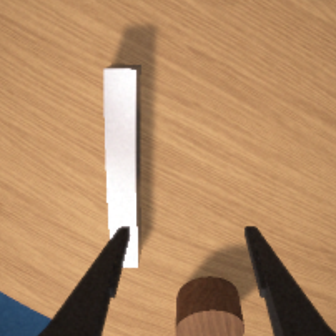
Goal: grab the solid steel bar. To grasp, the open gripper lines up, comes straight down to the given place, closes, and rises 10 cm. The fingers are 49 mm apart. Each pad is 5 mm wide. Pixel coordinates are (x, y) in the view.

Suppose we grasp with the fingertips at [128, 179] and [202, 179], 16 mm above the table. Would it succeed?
No
